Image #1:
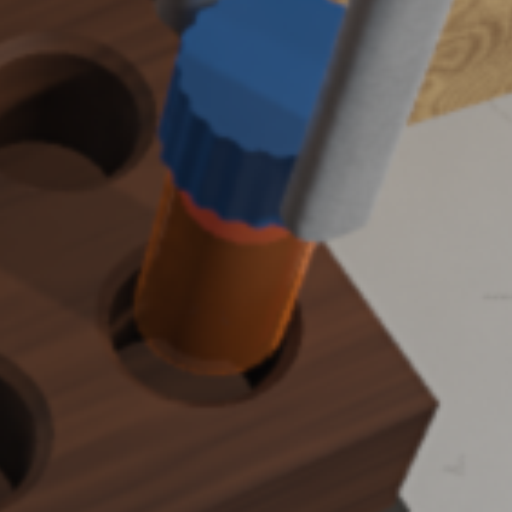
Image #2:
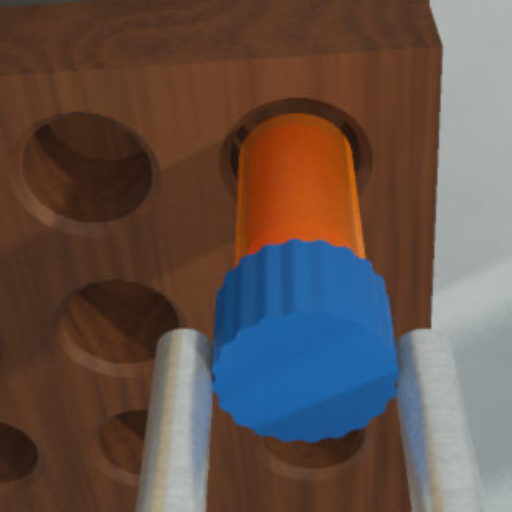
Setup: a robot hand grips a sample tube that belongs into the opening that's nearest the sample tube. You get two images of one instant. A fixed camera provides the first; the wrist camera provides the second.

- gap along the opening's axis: 0 mm
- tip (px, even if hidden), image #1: (208, 315)
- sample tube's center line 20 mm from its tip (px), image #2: (299, 239)
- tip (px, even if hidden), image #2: (295, 158)
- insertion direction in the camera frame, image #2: [0.00, -0.61, 0.79]
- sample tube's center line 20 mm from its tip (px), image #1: (238, 216)
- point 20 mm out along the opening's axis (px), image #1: (228, 221)
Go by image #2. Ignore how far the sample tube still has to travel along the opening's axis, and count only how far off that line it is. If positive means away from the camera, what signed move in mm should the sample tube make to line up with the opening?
+1 mm
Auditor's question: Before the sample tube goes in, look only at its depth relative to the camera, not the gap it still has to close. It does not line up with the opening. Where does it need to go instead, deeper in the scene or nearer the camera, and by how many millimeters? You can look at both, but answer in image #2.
Deeper in the scene, 1 mm
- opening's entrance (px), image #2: (295, 164)
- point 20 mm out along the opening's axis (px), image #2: (299, 245)
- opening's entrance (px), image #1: (199, 319)
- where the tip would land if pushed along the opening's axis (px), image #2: (295, 158)
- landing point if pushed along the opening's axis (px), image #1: (208, 315)
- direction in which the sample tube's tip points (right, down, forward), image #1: [0.02, 0.43, 0.90]
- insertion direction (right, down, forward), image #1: [0.02, 0.43, 0.90]
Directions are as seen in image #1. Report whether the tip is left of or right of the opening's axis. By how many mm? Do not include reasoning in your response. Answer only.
1 mm right
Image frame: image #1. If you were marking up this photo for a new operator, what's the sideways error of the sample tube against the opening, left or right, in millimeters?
Right, 1 mm
